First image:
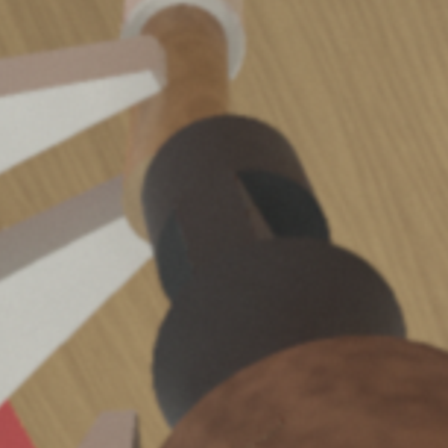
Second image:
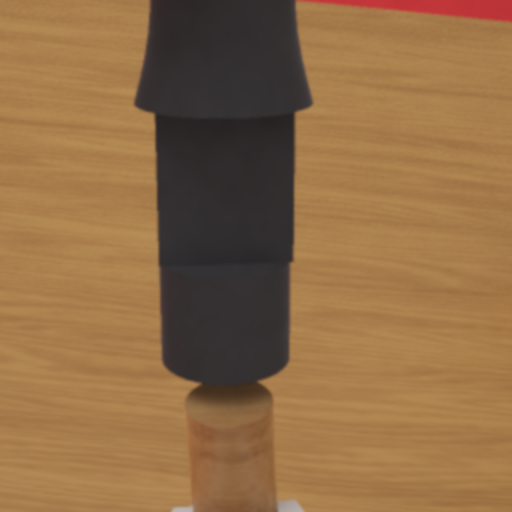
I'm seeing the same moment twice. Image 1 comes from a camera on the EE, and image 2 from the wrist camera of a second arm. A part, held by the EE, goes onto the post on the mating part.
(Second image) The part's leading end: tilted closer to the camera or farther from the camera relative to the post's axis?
Closer
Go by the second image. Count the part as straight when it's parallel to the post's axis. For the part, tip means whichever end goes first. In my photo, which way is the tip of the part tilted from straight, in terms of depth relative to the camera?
Toward the camera
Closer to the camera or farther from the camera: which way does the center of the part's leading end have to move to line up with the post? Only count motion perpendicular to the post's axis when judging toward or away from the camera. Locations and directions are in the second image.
Closer
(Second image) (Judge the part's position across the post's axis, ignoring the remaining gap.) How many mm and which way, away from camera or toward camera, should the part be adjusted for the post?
5.5 mm toward the camera.
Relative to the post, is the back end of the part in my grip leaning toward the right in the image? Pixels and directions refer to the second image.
Yes
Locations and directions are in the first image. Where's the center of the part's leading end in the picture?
(223, 190)
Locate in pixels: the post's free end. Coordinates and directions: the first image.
(177, 200)
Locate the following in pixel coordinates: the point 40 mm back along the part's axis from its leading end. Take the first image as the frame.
(290, 384)
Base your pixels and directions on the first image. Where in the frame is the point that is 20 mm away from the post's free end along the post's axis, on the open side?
(174, 290)
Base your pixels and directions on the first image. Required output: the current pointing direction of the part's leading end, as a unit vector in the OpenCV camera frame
[-0.22, -0.24, 0.95]
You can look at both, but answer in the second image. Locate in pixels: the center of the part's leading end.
(225, 358)
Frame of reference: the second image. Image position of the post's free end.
(228, 401)
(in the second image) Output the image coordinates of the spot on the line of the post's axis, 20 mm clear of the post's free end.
(221, 266)
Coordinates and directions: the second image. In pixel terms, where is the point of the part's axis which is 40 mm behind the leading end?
(223, 65)
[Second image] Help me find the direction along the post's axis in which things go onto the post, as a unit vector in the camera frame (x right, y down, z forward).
[0.04, 0.92, 0.40]
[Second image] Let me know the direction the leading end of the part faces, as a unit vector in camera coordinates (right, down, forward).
[0.00, 0.96, 0.28]
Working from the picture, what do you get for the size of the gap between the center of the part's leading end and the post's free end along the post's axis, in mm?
3.3 mm
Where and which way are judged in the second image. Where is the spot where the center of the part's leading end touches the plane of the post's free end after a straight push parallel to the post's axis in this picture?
(226, 379)
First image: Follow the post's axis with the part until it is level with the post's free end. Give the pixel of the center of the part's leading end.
(223, 177)
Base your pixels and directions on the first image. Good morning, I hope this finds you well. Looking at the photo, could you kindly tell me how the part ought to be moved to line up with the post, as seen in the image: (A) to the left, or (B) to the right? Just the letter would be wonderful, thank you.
A
